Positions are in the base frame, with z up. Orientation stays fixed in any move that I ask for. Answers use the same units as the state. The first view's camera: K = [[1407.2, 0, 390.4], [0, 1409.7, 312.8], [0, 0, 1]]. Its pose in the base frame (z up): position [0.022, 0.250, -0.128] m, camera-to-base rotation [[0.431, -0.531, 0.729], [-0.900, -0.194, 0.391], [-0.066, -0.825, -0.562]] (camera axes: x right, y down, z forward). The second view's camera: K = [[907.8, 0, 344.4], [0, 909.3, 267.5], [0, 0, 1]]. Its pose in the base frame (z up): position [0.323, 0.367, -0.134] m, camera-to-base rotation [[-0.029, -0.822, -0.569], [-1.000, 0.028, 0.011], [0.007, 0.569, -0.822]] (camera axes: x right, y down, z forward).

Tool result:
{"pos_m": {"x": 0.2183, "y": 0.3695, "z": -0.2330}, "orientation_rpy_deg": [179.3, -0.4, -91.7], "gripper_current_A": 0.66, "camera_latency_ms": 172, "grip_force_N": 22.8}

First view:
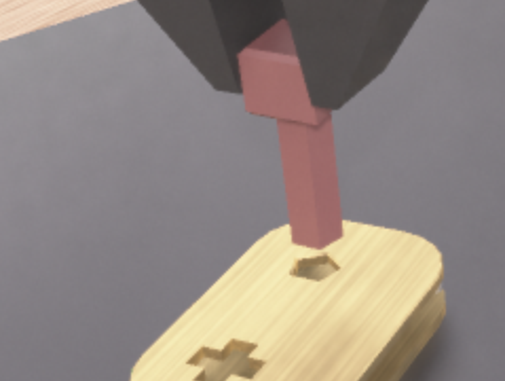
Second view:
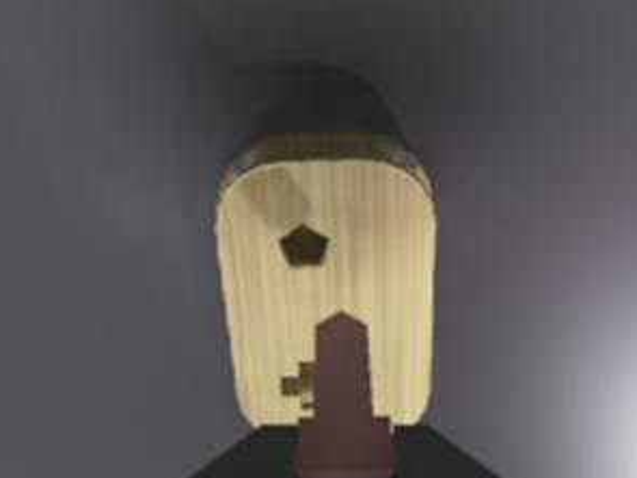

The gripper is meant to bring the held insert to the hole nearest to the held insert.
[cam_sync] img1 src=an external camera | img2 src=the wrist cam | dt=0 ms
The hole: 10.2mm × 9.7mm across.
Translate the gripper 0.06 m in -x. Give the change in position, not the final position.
{"x": -0.0600, "y": 0.0000, "z": 0.0000}
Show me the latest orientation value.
[179.3, -0.4, -91.7]
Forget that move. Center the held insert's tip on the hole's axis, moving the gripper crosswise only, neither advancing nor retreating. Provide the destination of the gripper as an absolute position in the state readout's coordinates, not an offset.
{"x": 0.2275, "y": 0.3763, "z": -0.2330}
